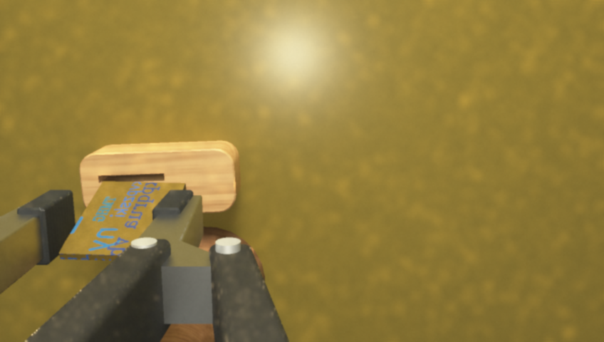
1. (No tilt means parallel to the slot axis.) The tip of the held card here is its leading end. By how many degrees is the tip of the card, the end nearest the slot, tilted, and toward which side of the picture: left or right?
3.1° to the right
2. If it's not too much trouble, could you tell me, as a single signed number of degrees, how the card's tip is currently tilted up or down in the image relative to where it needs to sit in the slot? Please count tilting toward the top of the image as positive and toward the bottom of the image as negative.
+19.8°
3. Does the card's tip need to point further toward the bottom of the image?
Yes
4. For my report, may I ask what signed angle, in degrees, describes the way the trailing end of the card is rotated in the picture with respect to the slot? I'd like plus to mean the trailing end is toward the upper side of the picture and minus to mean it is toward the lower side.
-19.8°
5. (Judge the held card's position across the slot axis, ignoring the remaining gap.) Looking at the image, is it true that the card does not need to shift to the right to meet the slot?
Yes
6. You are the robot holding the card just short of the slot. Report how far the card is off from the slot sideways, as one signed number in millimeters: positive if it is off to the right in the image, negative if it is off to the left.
+19.0 mm
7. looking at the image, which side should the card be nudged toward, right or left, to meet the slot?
left
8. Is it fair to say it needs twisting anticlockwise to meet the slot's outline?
Yes
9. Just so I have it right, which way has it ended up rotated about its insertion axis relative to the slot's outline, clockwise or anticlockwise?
Clockwise
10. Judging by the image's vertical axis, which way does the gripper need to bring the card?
Down
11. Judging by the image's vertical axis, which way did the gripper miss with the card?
Up
